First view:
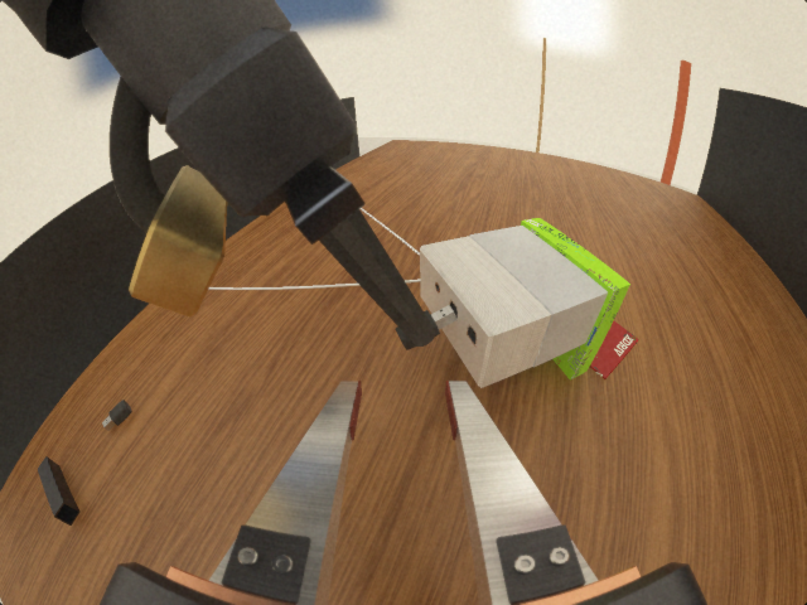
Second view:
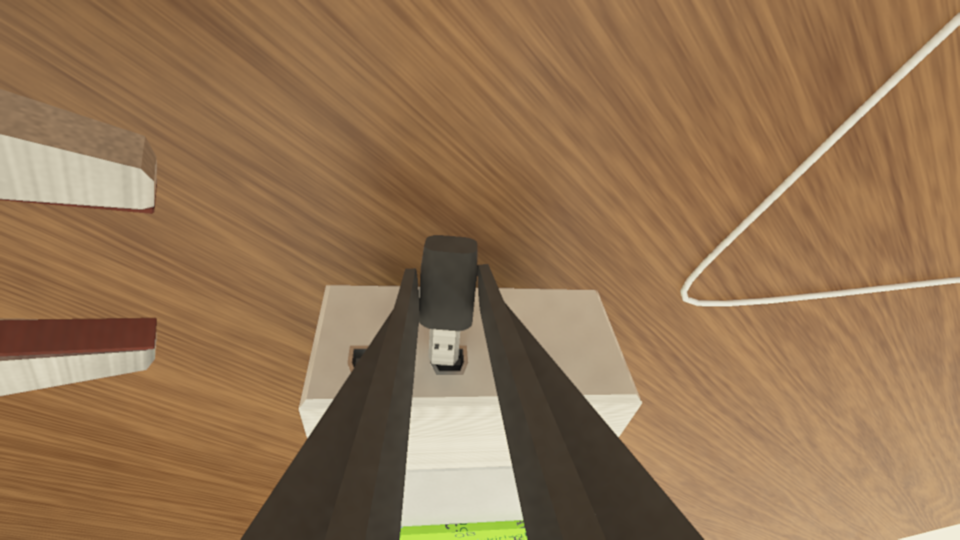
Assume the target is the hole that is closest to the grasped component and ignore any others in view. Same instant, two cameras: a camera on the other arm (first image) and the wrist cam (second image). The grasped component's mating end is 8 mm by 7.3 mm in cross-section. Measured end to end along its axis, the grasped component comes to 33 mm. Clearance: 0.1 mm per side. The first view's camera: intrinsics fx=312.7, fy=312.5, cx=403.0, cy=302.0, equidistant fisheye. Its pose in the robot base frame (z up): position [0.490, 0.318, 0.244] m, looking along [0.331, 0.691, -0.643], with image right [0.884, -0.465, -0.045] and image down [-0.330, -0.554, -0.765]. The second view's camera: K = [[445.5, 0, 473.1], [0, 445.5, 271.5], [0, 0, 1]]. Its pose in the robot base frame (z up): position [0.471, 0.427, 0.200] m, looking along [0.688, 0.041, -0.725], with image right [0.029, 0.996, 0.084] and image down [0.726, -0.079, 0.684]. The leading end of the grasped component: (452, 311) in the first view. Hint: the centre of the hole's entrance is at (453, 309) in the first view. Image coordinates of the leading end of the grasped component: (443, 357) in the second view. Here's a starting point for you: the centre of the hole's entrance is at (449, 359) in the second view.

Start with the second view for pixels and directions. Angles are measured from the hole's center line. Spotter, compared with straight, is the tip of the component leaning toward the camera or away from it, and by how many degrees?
Toward the camera, 18°

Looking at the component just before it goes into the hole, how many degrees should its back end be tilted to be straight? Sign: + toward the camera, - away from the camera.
+18°

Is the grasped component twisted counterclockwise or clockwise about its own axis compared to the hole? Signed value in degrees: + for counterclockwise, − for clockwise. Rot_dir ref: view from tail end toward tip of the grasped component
-7

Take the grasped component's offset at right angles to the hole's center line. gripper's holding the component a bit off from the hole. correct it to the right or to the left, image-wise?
to the right

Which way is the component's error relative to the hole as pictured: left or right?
Left

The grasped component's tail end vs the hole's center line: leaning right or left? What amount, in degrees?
2° left

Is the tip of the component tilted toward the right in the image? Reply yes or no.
yes

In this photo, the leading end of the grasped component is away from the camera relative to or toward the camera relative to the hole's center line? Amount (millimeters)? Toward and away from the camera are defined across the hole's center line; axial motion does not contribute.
0 mm
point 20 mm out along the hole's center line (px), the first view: (420, 318)
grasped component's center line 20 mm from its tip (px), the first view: (421, 328)
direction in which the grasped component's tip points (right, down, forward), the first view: [0.88, -0.47, 0.01]
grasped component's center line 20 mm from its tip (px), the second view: (447, 291)
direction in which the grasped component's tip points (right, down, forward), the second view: [-0.09, 0.91, 0.41]
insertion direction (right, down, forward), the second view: [-0.11, 0.73, 0.68]
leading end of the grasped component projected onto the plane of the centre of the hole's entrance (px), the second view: (442, 359)
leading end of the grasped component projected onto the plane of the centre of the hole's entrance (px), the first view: (454, 310)

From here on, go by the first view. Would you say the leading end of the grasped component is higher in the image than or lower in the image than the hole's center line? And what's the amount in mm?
1 mm lower

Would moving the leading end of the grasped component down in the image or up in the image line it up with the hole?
up
